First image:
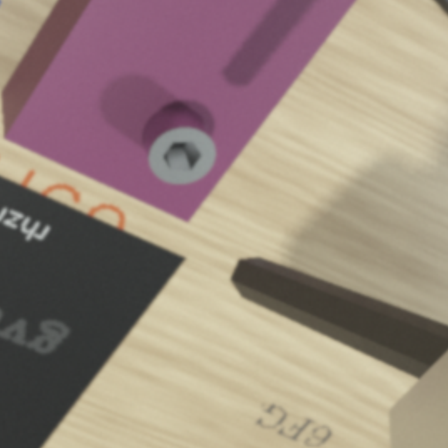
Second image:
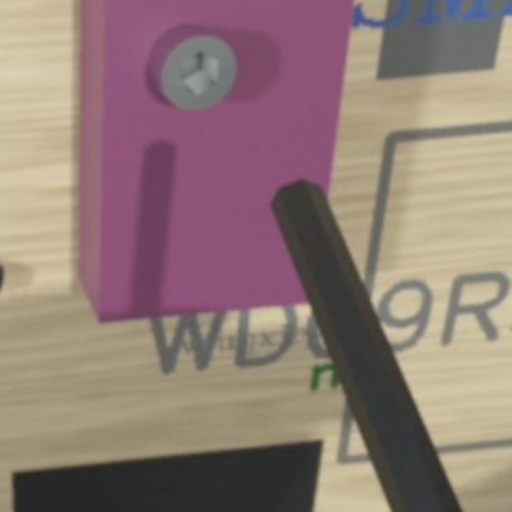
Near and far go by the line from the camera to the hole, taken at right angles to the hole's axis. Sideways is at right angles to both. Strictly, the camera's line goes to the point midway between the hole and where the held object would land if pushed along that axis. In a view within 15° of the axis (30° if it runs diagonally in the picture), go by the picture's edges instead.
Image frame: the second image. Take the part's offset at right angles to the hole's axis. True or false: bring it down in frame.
False

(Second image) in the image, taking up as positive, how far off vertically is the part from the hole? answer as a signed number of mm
-4.0 mm

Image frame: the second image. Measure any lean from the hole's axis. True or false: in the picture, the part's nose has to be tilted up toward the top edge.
False

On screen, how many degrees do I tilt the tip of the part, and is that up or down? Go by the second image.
29°, down

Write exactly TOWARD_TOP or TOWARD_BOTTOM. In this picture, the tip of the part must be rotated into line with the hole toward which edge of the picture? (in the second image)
TOWARD_BOTTOM
